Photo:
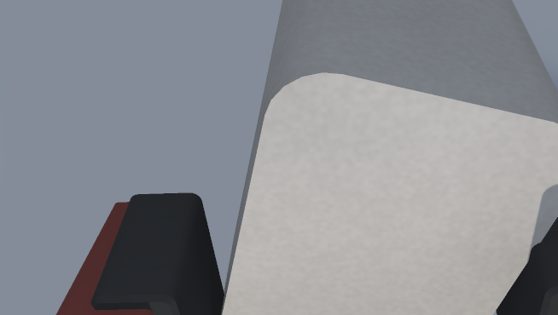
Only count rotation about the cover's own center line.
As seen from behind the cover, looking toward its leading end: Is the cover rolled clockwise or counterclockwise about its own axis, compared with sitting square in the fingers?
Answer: clockwise
